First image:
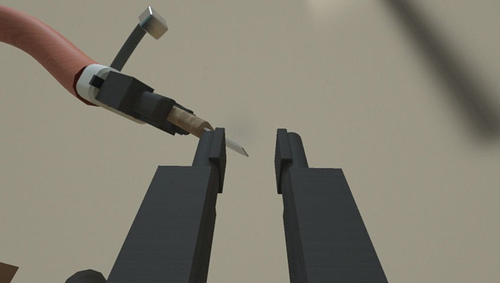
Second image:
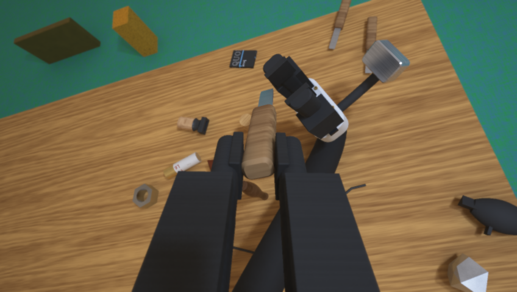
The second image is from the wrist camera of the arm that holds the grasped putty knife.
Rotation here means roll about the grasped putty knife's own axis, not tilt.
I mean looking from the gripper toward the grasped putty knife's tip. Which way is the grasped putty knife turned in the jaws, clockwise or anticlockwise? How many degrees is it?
anticlockwise, 18°
